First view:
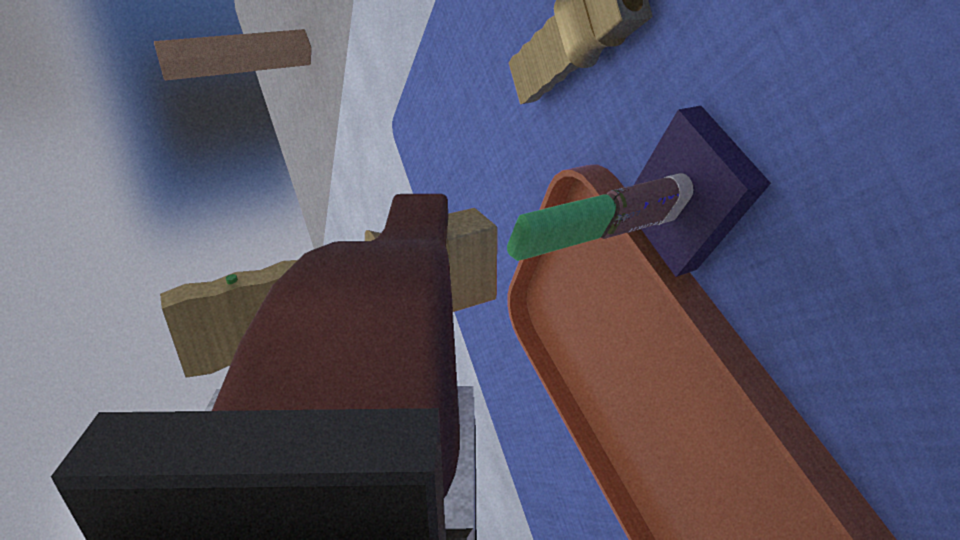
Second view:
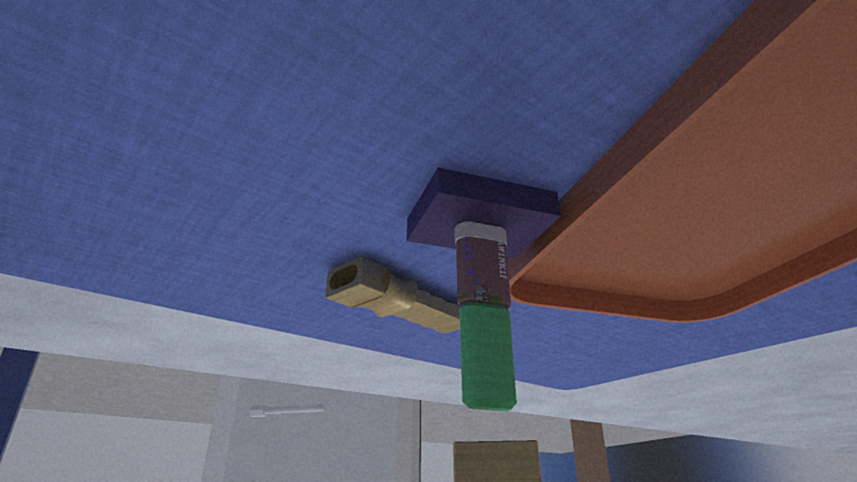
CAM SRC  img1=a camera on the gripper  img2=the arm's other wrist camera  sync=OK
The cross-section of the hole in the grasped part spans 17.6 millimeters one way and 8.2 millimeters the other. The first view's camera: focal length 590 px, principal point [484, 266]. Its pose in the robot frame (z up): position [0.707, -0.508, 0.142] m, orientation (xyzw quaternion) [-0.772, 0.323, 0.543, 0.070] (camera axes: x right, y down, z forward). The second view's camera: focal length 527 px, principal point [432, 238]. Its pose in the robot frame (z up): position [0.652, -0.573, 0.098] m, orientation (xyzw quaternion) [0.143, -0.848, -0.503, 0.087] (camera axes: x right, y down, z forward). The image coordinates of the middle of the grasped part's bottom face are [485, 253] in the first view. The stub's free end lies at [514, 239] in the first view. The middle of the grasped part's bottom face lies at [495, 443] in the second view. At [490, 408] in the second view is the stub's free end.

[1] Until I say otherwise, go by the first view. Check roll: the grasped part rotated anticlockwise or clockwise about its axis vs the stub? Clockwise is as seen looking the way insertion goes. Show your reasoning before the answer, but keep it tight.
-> Across its leading end, its midline runs from [485, 288] to [485, 215]
Matched to the stub, that would run from [477, 277] to [495, 227]
So it's rolled about 26° anticlockwise
Answer: anticlockwise
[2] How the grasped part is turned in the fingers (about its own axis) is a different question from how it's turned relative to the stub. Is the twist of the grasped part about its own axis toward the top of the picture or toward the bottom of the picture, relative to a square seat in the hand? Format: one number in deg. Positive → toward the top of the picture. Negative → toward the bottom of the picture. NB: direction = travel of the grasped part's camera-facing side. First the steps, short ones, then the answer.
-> Across its leading end, its midline runs from [485, 288] to [485, 215]
Square in the fingers, that would run from [485, 288] to [485, 215]
So it's rolled about 0°
Answer: 0
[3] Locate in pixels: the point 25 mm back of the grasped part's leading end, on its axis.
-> [396, 277]
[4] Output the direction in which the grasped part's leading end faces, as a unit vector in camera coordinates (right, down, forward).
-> [0.88, -0.24, 0.40]
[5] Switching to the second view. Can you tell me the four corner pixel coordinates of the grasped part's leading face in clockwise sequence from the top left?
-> [452, 441], [537, 439], [534, 446], [456, 447]
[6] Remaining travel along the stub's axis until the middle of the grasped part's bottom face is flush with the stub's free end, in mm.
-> 9.6 mm
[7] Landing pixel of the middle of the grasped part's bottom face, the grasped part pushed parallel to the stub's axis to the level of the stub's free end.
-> [493, 407]
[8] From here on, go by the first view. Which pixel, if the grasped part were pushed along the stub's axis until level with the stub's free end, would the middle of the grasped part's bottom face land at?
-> [517, 245]
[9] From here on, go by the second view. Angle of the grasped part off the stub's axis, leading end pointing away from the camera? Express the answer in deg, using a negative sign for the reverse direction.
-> 0
